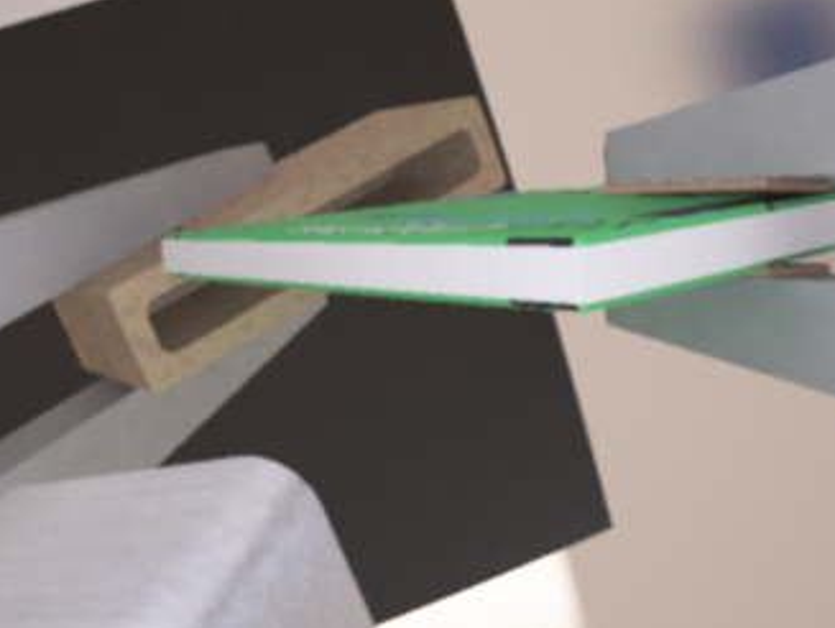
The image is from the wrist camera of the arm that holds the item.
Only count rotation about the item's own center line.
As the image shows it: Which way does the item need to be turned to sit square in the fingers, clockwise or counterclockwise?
Clockwise
